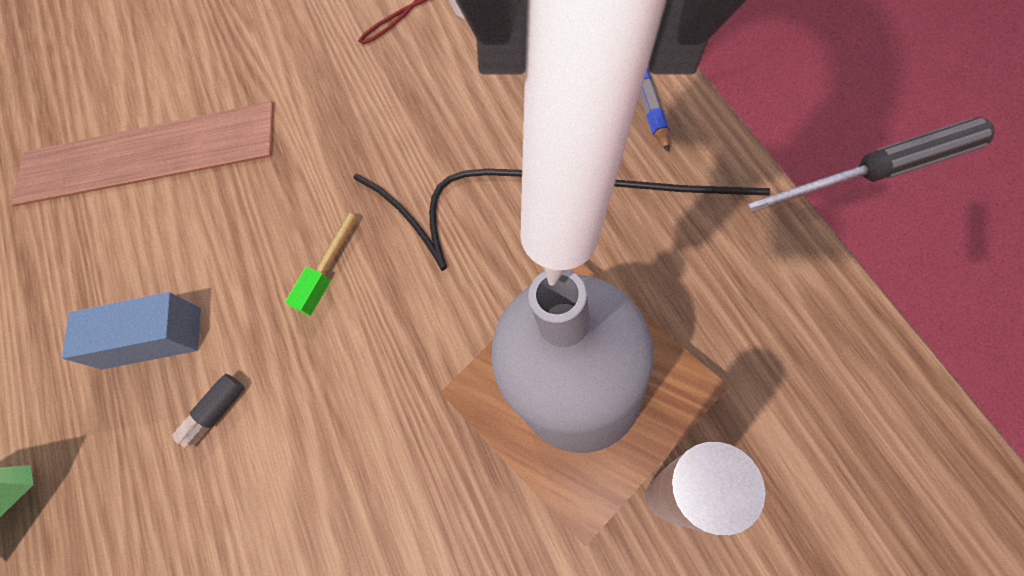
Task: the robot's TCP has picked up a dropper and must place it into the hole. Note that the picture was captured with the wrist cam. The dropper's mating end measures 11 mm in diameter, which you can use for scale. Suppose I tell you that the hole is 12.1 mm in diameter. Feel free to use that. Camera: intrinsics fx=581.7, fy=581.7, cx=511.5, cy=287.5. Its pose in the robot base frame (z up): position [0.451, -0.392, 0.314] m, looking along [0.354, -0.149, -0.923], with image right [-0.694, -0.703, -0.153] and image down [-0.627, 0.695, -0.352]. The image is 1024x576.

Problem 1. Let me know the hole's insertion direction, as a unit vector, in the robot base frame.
[0.00, 0.00, -1.00]

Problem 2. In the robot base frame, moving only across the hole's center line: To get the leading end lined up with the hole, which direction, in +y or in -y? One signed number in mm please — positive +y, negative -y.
1.1

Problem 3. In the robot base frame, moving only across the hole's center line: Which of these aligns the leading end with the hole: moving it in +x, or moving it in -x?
-x

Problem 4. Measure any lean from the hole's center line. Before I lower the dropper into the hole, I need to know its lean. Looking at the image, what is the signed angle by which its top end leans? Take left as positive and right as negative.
-9°

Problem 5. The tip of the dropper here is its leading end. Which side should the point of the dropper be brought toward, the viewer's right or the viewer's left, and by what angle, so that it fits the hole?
The viewer's right, 9°

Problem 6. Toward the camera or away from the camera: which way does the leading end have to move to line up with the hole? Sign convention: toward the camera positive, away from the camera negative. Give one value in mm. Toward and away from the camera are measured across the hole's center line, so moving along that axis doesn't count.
2.8

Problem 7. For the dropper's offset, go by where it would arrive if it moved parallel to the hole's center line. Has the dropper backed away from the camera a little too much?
Yes

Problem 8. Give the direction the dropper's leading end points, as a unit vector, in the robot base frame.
[0.07, 0.15, -0.99]

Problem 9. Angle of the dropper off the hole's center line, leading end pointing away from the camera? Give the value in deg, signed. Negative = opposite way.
-1

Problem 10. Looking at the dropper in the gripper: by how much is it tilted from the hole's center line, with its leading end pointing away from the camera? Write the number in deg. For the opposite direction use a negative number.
-1
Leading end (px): (552, 282)
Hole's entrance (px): (557, 294)
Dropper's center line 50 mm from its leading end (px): (567, 178)
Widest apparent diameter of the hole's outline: 43 px
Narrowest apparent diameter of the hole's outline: 40 px
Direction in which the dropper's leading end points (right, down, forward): [0.00, 0.41, 0.91]
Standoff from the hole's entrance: 2.7 mm
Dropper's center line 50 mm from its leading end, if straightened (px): (530, 191)
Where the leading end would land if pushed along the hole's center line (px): (553, 285)
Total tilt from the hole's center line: 9°
